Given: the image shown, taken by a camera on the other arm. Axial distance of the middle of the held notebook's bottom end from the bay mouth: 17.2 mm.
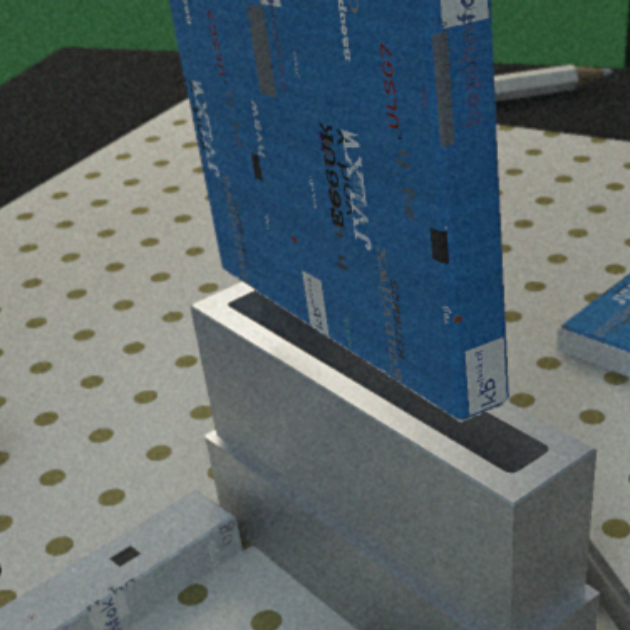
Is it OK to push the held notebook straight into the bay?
No. Swing the held notebook's tail end 2° right and 7° towards the camera, pivoting on its lower end. Roll it 10° counterclockwise, as seen from its tail end. Move the held notebook 4 mm right and 13 mm away from the camera. Then slide it straight in.
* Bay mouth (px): [369, 368]
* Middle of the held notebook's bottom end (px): [343, 328]
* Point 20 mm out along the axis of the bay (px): [362, 275]
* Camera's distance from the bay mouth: 20.5 cm
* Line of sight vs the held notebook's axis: 66°
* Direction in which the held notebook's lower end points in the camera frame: [0.11, 0.83, 0.54]
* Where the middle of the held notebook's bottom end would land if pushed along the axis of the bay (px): [351, 409]
